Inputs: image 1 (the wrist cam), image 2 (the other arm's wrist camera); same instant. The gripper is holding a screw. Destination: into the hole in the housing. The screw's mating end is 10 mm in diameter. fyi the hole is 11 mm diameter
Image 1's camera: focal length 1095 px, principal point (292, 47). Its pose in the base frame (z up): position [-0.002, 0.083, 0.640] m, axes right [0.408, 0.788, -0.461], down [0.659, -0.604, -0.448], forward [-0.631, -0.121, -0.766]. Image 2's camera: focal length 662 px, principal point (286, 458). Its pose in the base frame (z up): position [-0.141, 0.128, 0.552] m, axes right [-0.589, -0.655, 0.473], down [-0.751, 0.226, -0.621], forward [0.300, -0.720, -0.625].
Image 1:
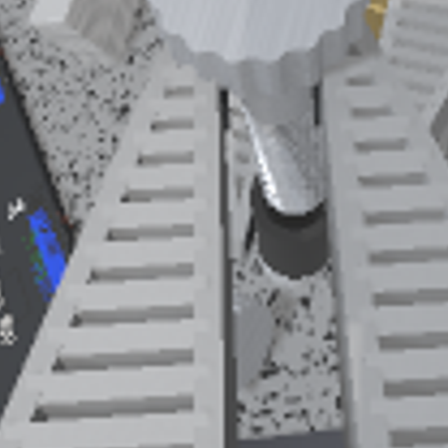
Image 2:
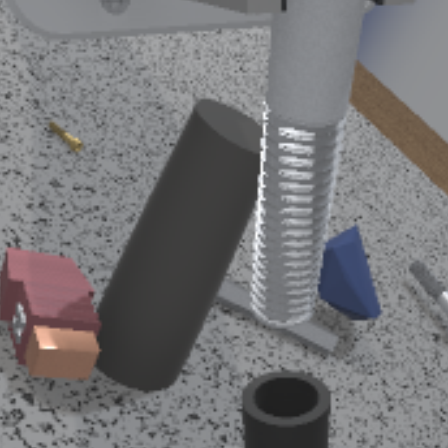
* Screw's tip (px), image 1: (295, 185)
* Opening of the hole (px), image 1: (294, 196)
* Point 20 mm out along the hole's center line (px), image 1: (293, 164)
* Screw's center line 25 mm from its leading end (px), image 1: (281, 109)
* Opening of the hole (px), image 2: (286, 396)
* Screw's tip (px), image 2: (281, 309)
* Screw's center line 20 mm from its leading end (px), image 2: (296, 186)
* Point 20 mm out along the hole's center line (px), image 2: (286, 288)
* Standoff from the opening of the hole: 15 mm
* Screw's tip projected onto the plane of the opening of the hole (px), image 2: (282, 390)
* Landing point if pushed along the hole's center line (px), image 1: (296, 208)
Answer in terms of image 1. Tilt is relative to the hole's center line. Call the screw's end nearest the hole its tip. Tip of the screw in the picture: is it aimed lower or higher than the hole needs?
lower
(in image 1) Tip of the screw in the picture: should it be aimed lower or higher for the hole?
higher
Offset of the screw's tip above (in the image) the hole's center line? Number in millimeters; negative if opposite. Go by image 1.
-2
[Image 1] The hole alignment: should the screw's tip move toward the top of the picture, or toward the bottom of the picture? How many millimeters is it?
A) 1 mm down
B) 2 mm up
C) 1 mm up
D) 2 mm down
B
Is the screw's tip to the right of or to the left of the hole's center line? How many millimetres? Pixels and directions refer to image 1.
0 mm
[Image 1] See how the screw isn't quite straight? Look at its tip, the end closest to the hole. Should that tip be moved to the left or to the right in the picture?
Left
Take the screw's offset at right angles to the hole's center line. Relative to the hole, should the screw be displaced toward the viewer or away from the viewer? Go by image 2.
Toward the viewer
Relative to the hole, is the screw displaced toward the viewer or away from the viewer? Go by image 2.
Away from the viewer
